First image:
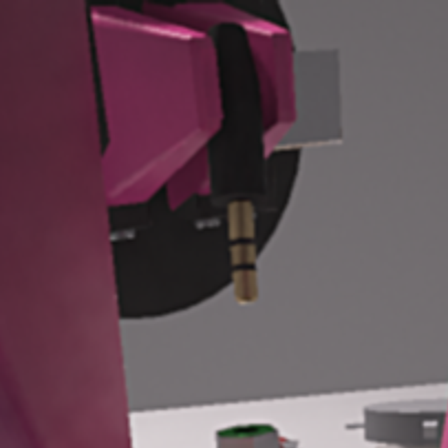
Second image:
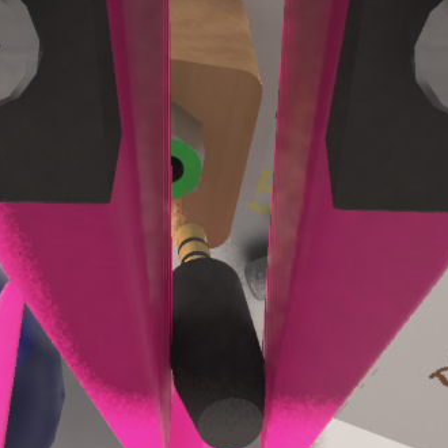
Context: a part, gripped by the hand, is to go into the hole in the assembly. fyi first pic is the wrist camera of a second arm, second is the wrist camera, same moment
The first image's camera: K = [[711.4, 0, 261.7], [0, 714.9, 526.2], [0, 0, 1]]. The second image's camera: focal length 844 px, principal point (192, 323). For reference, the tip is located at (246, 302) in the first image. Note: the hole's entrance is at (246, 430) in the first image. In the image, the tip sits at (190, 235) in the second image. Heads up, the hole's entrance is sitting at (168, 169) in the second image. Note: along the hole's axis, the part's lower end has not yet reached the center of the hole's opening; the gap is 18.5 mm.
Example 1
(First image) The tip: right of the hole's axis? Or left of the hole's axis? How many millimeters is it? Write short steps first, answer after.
Tip at (246, 302), hole at (246, 430)
Gap along the axis ≈ 18.5 mm
Pushed straight in, it lands at (257, 426)
Its miss has a component of 11.8 px right
Scale that way ≈ 6.45 px/mm
Offset = 11.8 / 6.45 = 1.8 mm
So: 1.8 mm right

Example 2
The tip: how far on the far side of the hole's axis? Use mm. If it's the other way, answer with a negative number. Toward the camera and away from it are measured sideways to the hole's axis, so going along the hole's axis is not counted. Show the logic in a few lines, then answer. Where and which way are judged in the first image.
The first image: tip at (246, 302), hole at (246, 430)
The second image: tip at (190, 235), hole at (168, 169)
Let g be the gap along the axis, d the offset away from the first image's camera, and s the offset to the right in the first image
s ≈ 1.8 mm
In the first image it looks 18.6 mm out along the axis: 0.98 g + 0.21 d = 18.6
In the second image it looks 7.6 mm out along the axis: 0.48 g - 0.82 d + 0.3 s = 7.6
Solving: g = 18.5 mm, d = 2.2 mm
So: 2.2

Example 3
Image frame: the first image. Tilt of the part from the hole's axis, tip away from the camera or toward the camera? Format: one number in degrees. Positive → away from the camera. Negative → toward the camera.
-9
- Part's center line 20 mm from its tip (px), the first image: (236, 155)
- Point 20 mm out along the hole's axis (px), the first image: (233, 293)
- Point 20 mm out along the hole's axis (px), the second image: (168, 253)
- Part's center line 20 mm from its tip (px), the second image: (208, 323)
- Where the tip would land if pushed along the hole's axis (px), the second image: (187, 158)

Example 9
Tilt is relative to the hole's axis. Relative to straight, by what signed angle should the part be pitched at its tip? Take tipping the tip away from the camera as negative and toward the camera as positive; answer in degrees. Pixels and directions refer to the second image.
+8°

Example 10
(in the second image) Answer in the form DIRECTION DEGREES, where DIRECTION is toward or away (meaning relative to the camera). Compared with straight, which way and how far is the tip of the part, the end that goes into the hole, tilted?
away 8
